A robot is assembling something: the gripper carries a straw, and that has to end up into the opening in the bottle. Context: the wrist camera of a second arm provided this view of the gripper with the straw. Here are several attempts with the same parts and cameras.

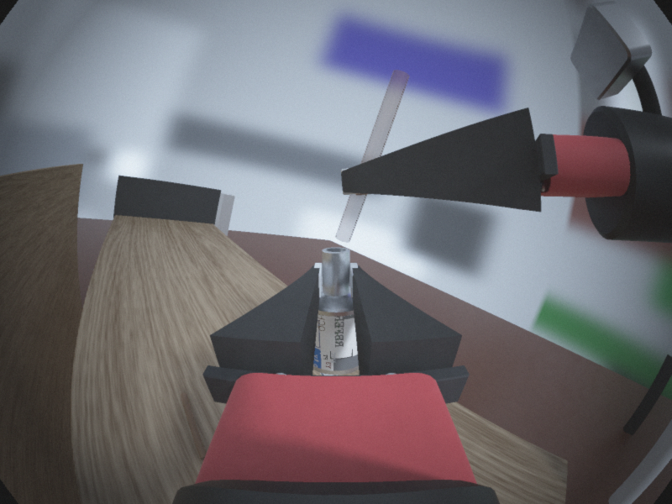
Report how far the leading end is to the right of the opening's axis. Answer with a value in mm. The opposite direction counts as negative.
5

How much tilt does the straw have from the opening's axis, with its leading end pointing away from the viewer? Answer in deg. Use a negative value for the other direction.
12
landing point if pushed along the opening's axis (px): [342, 250]
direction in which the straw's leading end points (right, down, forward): [-0.31, 0.87, 0.39]
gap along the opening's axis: 8 mm

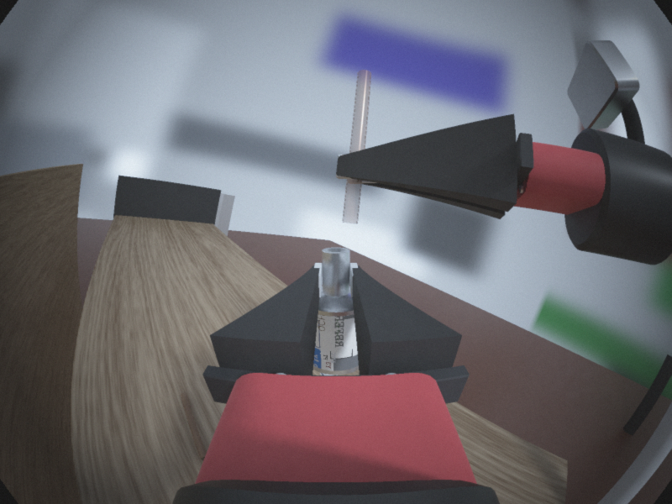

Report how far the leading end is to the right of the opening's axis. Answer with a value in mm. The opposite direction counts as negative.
9

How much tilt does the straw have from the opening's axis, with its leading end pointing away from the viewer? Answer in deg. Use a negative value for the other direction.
-6
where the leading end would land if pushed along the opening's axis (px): [349, 250]
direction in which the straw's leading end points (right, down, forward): [-0.10, 0.99, 0.10]
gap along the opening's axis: 19 mm

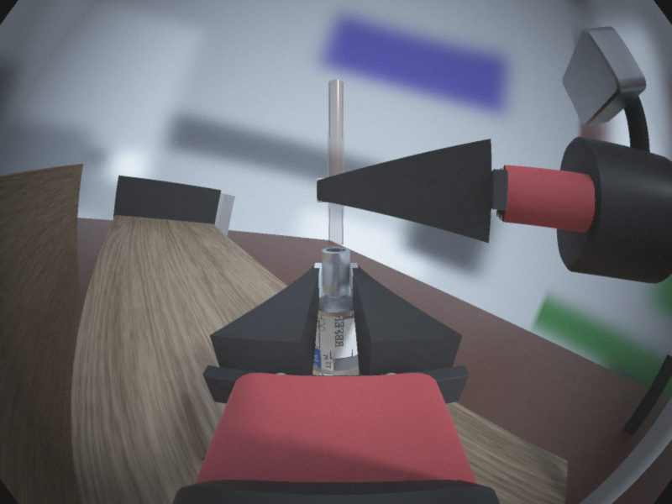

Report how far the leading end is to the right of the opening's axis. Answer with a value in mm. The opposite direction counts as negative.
0

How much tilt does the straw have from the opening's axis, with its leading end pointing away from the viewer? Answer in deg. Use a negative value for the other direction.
0
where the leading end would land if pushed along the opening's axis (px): [335, 249]
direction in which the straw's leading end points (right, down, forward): [0.00, 0.98, 0.21]
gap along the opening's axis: 4 mm

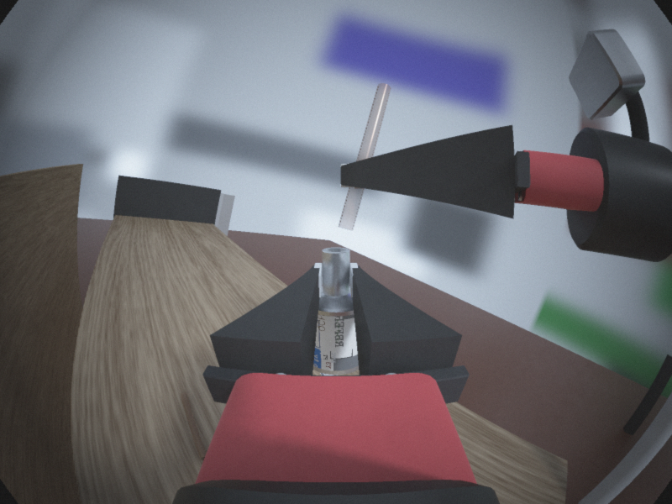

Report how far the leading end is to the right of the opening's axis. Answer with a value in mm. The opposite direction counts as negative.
6

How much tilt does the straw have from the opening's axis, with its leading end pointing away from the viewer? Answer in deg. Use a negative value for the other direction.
-8
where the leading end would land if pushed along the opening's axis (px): [345, 249]
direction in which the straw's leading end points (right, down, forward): [-0.27, 0.96, 0.07]
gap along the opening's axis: 15 mm

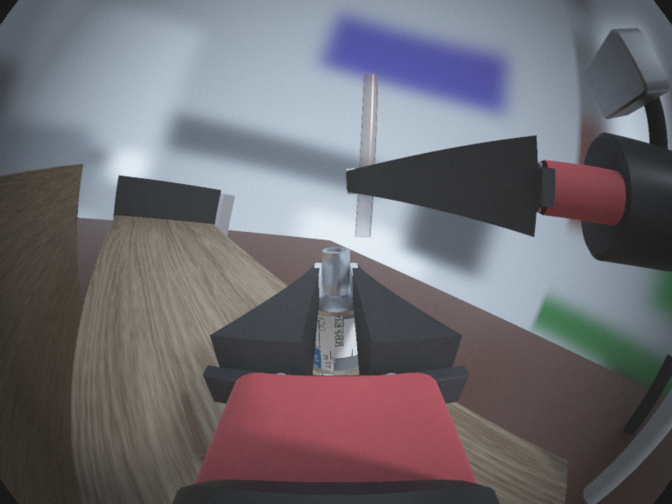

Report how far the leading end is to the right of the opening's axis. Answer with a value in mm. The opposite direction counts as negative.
18

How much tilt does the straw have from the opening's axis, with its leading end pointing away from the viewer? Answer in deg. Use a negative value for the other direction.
-5
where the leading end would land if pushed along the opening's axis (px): [362, 252]
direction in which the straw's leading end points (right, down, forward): [-0.07, 0.99, 0.12]
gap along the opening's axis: 11 mm

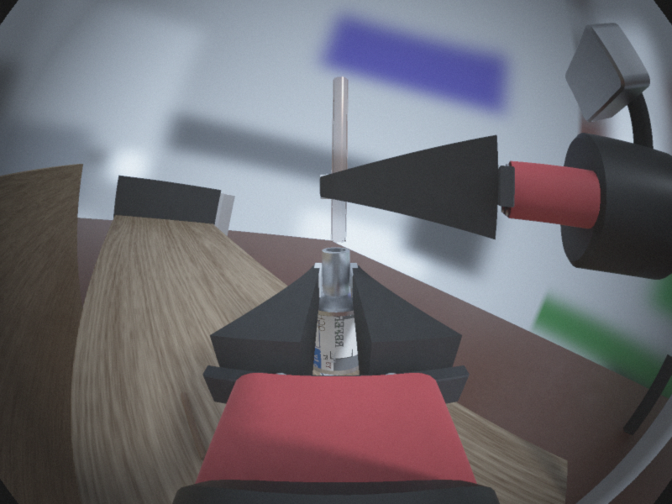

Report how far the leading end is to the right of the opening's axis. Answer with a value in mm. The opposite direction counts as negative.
2

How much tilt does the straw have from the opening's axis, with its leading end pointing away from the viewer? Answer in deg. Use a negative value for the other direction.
-1
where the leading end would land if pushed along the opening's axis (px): [338, 250]
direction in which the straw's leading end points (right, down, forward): [-0.01, 0.98, 0.19]
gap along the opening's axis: 7 mm

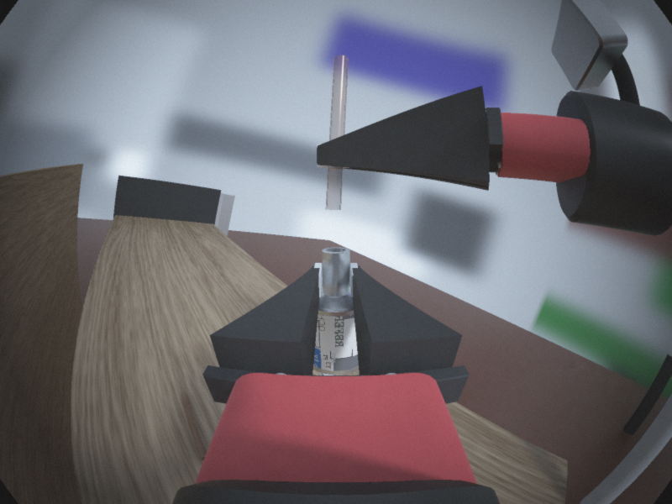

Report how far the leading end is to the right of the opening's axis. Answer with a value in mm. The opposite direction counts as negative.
-2

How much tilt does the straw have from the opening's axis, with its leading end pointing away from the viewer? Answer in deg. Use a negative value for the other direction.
-1
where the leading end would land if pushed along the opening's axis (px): [333, 249]
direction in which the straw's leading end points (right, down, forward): [-0.05, 0.98, 0.20]
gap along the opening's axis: 28 mm

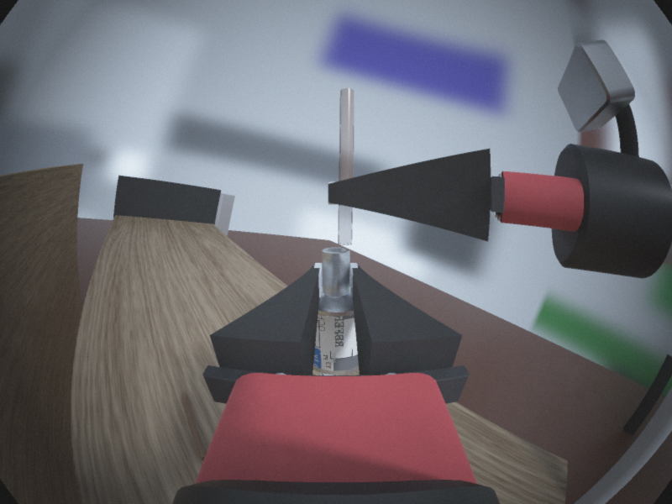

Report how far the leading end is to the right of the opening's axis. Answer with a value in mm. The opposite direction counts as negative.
6

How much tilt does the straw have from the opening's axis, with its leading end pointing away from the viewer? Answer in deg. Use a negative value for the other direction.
0
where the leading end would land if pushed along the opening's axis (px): [344, 246]
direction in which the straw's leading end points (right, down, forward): [-0.02, 0.98, 0.21]
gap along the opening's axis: 2 mm
